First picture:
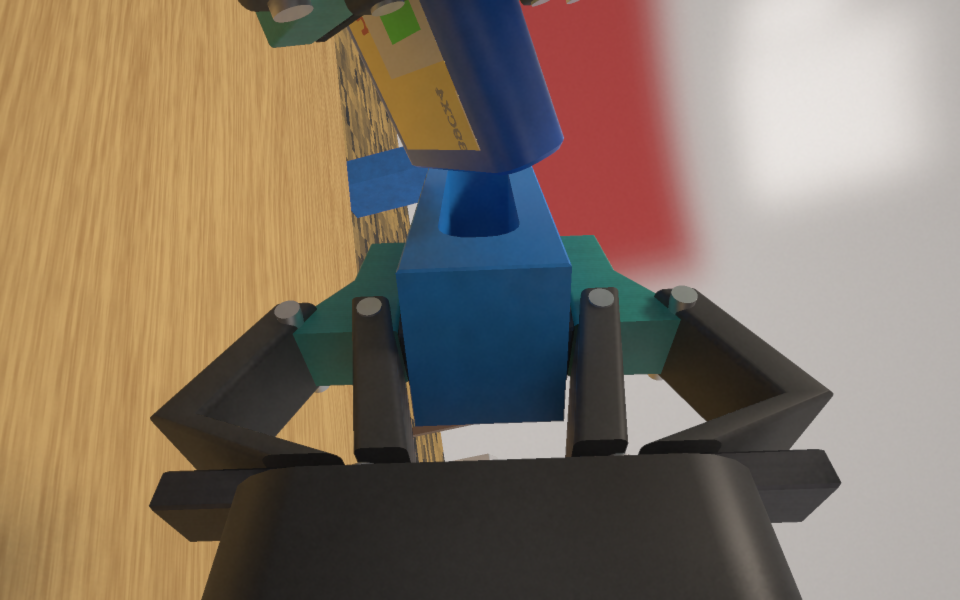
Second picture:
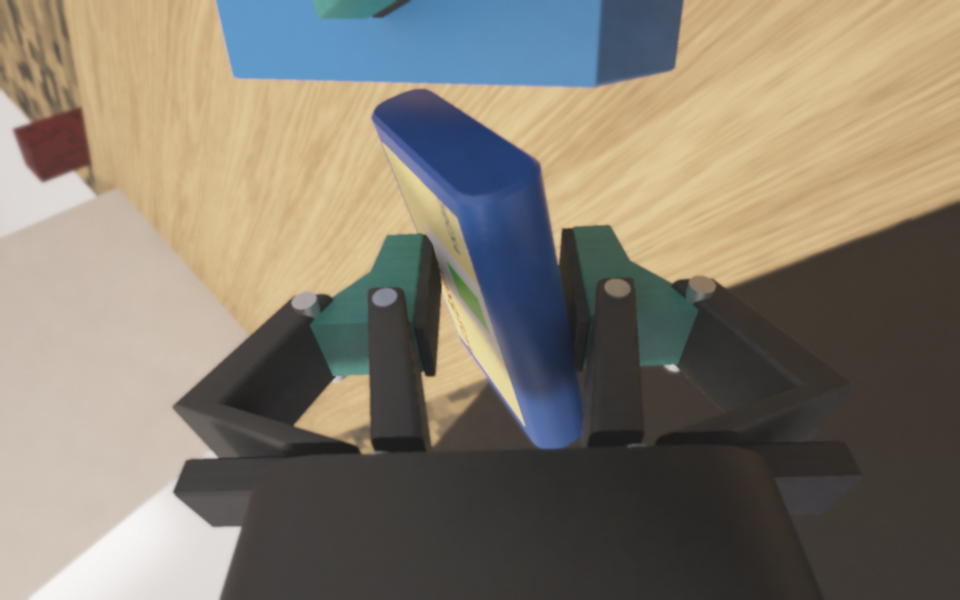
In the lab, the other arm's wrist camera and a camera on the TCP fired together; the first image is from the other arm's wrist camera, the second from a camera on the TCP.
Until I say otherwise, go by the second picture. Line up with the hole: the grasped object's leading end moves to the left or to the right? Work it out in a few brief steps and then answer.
Leading end at (440, 131), hole at (419, 75)
Gap along the axis ≈ 9.0 mm
Pushed straight in, it lands at (437, 75)
Its miss has a component of 17.9 px to the right
Scale that way ≈ 5.98 px/mm
Offset = 17.9 / 5.98 = 3.0 mm
=> left

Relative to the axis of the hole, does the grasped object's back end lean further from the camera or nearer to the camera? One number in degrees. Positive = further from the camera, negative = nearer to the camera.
16

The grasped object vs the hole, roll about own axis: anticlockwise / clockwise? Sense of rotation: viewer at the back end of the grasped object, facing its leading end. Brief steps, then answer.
Across its leading end, its midline runs from (409, 146) to (471, 117)
Matched to the hole, that would run from (419, 150) to (460, 114)
So it's rolled about 29° anticlockwise
=> anticlockwise

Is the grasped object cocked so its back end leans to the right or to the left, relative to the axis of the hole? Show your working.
Leading end at (440, 131)
50 mm back along its center line: (500, 324)
If it were straight, that would be at (455, 370)
The difference has a component of 50.7 px to the right
At about 4.38 px/mm, that's 50.7 / 4.38 = 11.6 mm
Its back end leans asin(11.6 / 50) = 13° that way, so its leading end points to the left
=> right

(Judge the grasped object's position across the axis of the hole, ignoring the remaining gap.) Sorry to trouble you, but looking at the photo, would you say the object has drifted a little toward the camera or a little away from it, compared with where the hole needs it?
toward

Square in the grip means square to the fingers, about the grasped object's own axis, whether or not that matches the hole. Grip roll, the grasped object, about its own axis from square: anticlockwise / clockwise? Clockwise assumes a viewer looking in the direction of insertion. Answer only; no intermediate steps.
clockwise

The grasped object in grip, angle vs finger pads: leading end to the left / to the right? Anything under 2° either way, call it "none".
left
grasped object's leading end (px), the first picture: (477, 156)
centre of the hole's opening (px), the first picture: (478, 193)
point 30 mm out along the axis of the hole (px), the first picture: (471, 42)
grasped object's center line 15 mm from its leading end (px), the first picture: (447, 84)
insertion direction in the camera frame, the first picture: [0.04, 0.88, 0.47]
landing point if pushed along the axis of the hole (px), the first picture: (478, 199)

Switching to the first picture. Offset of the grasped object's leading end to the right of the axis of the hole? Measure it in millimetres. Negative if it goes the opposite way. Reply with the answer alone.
0.1
